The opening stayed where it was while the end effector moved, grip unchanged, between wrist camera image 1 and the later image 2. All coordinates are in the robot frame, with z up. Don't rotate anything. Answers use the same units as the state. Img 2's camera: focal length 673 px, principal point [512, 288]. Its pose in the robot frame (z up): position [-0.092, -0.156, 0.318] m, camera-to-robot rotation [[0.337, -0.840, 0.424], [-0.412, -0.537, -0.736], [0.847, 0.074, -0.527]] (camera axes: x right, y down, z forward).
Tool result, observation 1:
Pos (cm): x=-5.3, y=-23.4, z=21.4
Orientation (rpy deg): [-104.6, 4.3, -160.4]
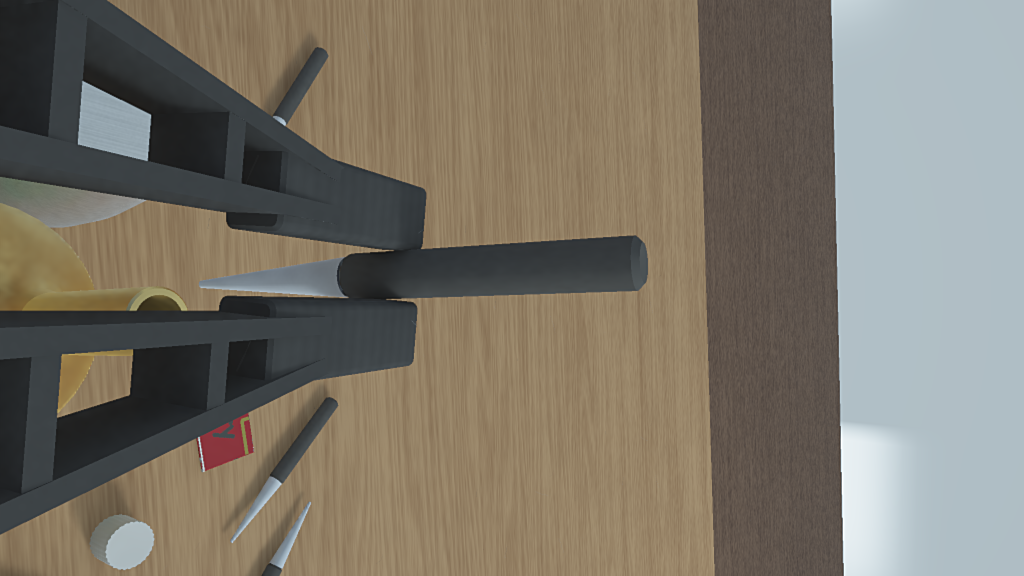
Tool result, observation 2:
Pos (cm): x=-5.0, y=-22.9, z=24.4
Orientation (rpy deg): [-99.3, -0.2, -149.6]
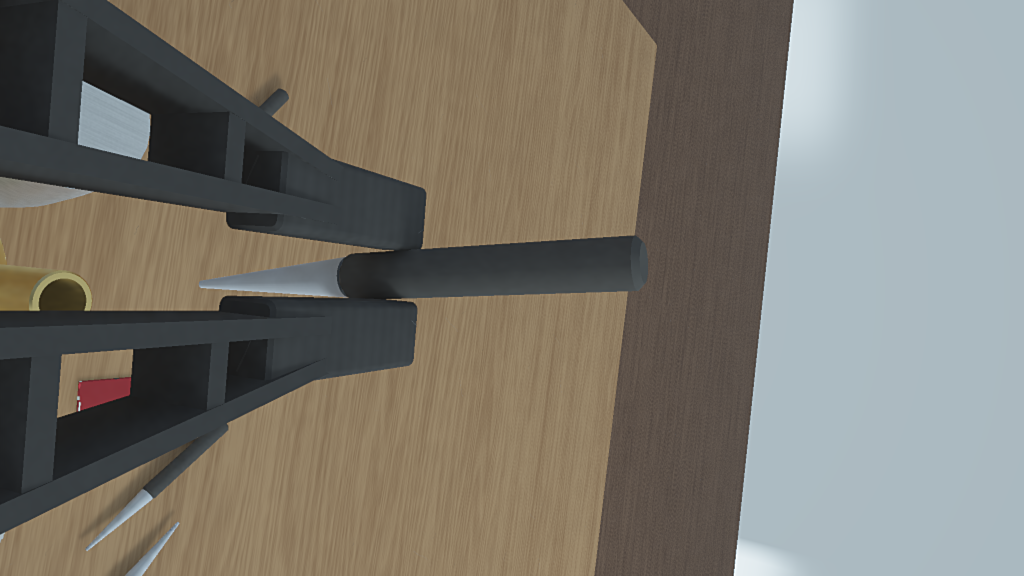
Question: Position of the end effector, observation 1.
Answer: x=-5.3, y=-23.4, z=21.4
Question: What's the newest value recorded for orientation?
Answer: [-99.3, -0.2, -149.6]
